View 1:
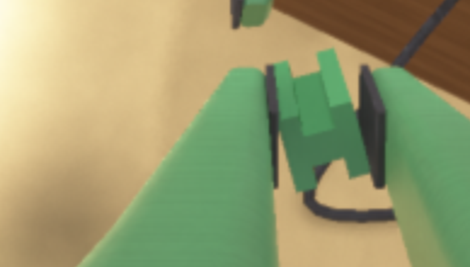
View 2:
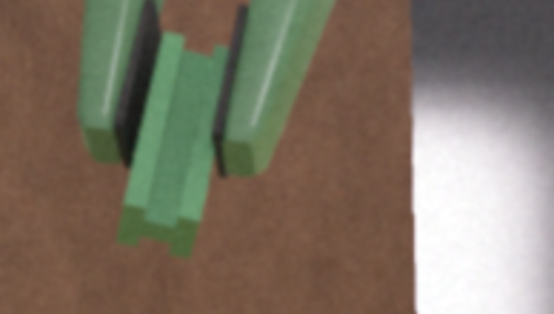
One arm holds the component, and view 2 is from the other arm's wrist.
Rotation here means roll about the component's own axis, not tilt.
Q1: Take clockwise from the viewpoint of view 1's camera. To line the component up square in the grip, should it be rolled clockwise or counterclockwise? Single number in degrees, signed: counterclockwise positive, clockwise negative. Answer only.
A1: -15

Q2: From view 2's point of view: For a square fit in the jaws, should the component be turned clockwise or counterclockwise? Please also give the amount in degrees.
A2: 15° counterclockwise

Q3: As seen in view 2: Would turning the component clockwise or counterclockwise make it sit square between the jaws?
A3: Counterclockwise

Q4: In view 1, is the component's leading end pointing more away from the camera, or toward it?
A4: Away
